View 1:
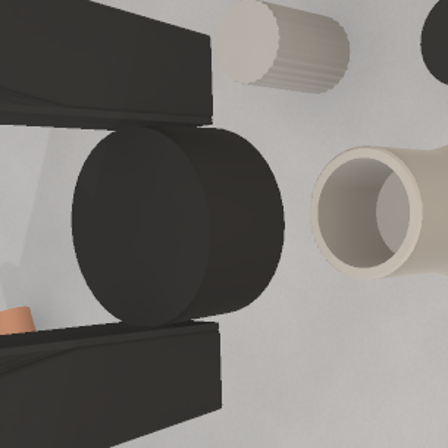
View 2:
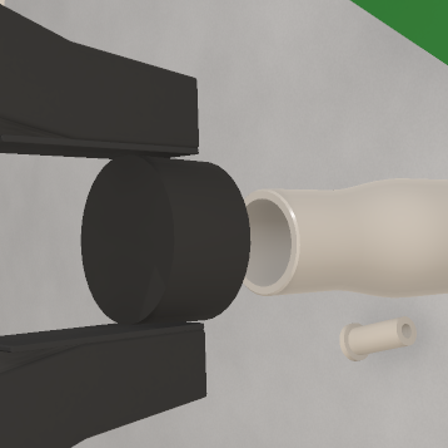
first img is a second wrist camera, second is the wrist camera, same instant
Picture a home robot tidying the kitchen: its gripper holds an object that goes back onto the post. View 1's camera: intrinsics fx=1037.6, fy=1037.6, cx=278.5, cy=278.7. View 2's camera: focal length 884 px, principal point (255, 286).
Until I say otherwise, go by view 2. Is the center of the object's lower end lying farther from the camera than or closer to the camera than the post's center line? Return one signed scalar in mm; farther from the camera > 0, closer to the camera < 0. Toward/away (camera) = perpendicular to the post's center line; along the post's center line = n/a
-8.3

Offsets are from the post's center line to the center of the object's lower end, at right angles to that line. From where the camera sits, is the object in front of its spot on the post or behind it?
in front

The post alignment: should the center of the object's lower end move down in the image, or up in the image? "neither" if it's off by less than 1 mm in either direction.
neither
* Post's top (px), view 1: (362, 213)
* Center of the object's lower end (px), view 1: (214, 221)
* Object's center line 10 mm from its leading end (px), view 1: (150, 226)
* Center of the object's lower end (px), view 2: (200, 241)
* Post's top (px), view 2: (261, 242)
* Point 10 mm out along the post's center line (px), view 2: (210, 244)
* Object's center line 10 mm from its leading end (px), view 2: (137, 240)
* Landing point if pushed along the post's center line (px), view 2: (298, 238)
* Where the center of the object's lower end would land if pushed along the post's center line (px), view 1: (307, 219)
